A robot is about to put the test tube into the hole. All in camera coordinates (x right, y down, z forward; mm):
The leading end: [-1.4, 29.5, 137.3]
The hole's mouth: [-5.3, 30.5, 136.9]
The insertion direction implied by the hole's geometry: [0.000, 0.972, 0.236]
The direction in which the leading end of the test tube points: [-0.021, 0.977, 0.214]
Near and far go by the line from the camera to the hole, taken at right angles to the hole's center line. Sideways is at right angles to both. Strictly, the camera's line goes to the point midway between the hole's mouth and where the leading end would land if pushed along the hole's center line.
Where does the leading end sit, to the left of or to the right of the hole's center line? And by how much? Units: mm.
right, 3.9 mm
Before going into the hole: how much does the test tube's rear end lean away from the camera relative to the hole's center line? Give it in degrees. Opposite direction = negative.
+1
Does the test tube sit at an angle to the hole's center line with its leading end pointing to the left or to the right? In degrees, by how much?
left, 1°
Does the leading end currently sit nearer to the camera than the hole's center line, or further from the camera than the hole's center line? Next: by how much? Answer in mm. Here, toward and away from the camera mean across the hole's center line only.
further, 0.5 mm
